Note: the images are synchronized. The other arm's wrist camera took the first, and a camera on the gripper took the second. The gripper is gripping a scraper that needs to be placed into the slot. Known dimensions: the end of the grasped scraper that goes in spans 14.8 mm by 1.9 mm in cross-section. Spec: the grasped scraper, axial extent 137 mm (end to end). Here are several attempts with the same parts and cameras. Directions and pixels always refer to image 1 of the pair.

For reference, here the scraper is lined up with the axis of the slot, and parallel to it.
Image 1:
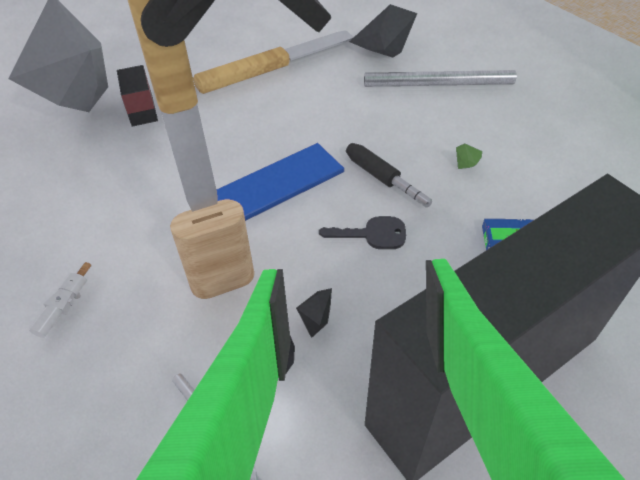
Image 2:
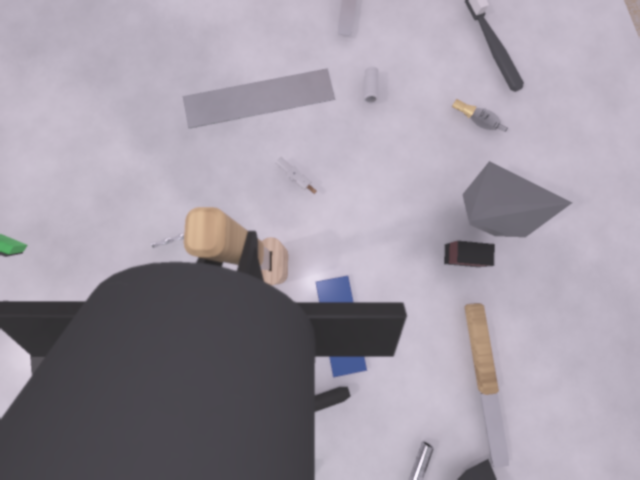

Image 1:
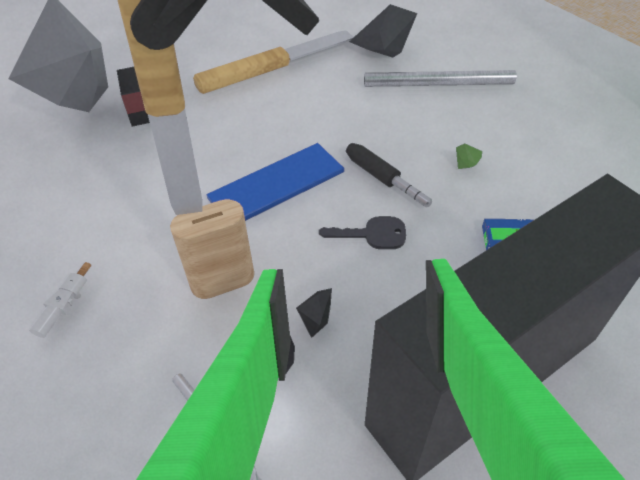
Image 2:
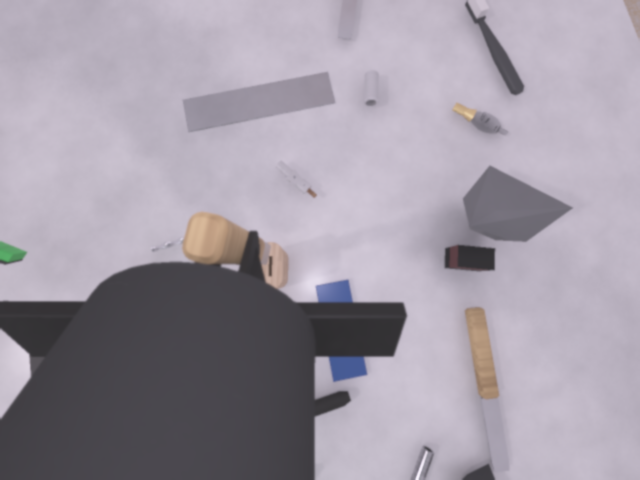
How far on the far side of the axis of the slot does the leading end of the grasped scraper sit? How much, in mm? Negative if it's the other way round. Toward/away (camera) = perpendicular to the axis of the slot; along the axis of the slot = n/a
-1.1
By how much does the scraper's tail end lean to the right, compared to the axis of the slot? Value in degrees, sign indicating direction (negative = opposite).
3
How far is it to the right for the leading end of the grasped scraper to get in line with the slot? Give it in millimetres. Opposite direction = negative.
7.8
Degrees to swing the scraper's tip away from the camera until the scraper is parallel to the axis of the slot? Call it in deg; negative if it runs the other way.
0
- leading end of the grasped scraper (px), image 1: x=189, y=212
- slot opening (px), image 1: x=207, y=217
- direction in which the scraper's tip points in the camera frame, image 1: [-0.02, 0.66, 0.75]

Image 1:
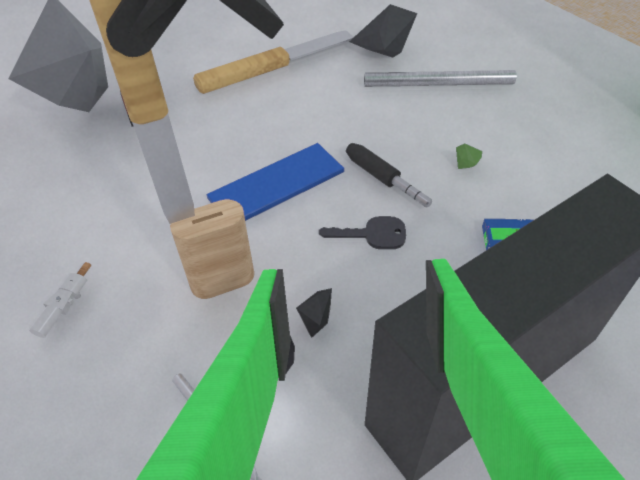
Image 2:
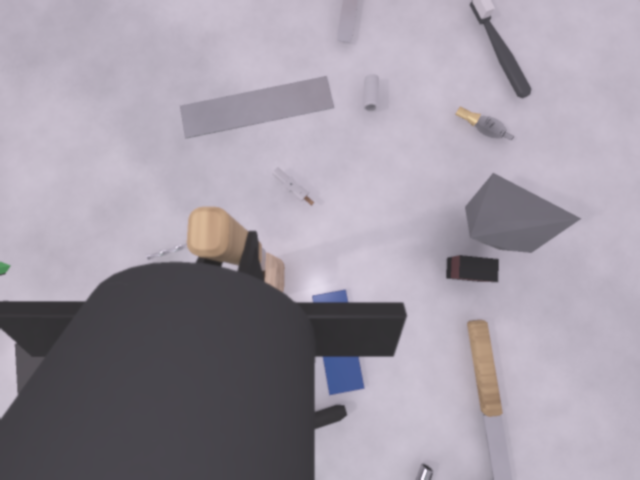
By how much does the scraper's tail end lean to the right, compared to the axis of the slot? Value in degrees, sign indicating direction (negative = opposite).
0
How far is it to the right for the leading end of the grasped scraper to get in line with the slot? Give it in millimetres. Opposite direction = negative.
11.9
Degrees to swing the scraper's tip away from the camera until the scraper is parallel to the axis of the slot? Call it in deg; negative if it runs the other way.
3
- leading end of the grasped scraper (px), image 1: x=182, y=219
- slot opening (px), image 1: x=207, y=217
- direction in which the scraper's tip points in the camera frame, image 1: [0.04, 0.68, 0.73]

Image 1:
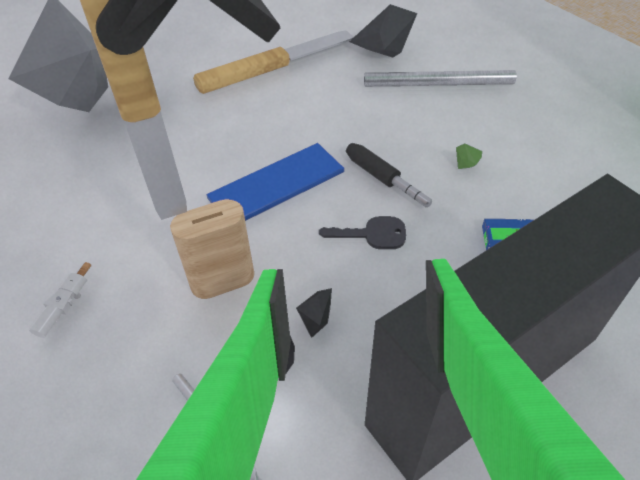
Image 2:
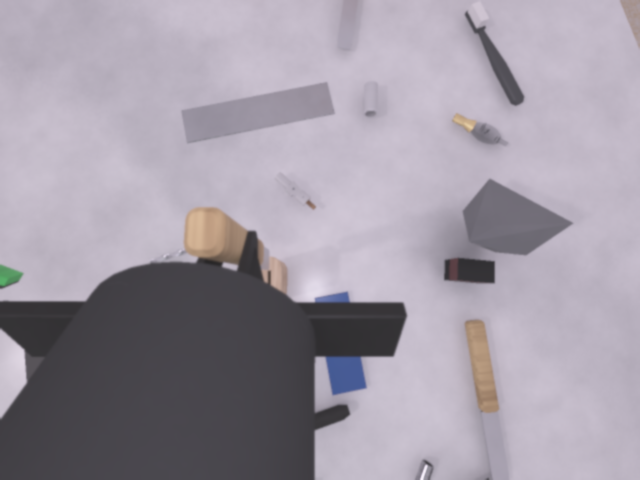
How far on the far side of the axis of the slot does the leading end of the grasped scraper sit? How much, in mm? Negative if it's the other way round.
-0.4
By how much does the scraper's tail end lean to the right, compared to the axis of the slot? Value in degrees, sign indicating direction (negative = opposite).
0
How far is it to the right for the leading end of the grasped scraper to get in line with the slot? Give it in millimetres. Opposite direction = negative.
14.9
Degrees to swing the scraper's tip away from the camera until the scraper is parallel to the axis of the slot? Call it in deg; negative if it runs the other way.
0
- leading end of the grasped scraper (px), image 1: x=174, y=215
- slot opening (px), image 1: x=207, y=217
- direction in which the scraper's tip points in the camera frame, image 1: [0.02, 0.64, 0.77]

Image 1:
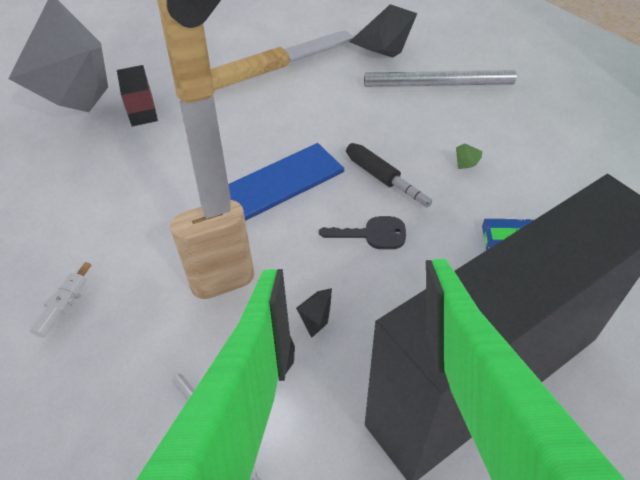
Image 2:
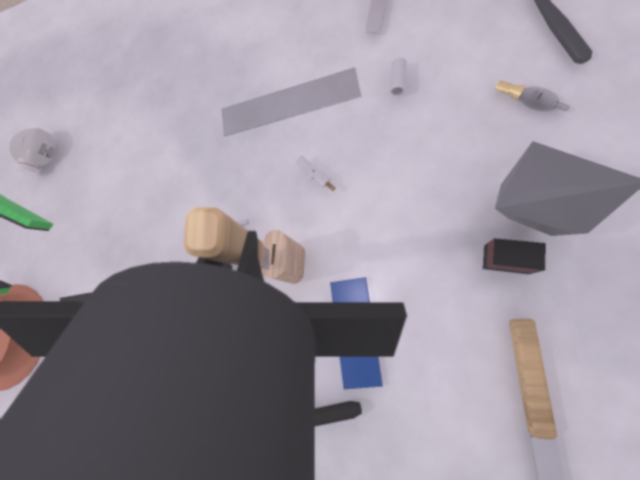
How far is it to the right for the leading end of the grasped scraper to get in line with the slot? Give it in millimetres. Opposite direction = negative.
-5.5
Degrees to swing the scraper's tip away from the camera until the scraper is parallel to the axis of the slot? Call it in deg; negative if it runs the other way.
15
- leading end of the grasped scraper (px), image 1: x=218, y=214
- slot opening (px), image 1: x=207, y=217
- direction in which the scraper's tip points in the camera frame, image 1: [0.05, 0.82, 0.57]

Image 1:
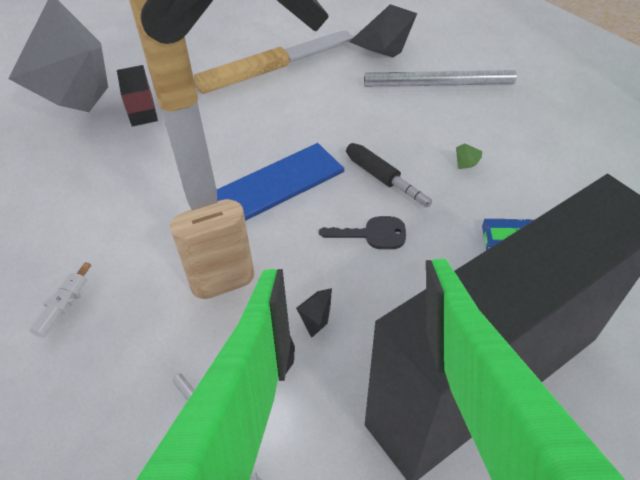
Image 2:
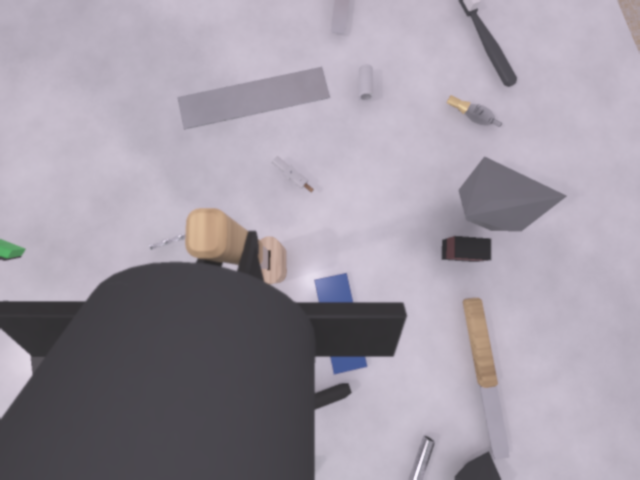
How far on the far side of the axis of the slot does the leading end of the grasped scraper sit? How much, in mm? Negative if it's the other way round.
0.0
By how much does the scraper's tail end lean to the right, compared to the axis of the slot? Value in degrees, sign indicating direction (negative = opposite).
0
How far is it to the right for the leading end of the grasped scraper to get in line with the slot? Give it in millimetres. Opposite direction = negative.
0.0
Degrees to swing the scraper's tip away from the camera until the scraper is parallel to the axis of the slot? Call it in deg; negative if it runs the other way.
0
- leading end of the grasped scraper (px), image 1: x=204, y=206
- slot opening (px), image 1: x=207, y=217
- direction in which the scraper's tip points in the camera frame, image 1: [0.02, 0.65, 0.76]
